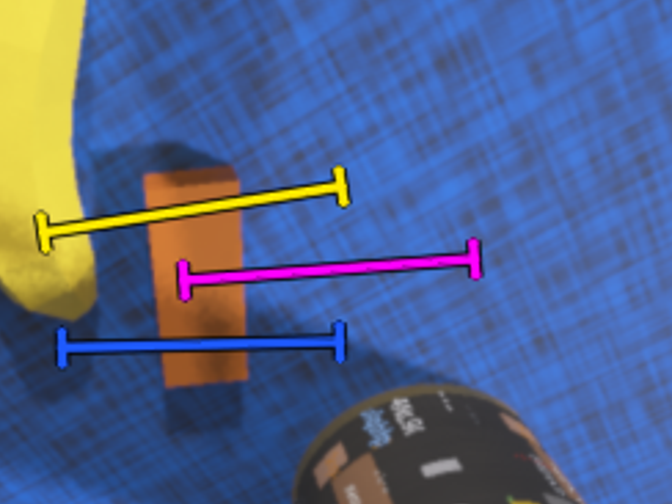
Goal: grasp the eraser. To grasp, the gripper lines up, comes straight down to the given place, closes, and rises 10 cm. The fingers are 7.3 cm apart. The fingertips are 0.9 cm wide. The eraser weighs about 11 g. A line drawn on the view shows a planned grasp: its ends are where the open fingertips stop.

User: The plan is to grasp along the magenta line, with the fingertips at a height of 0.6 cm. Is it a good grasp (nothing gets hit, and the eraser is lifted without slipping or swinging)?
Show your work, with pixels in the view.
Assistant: Open fingertips: (184, 280) and (474, 258)
Way in: a finger hits the eraser at (186, 306).
Answer: No.
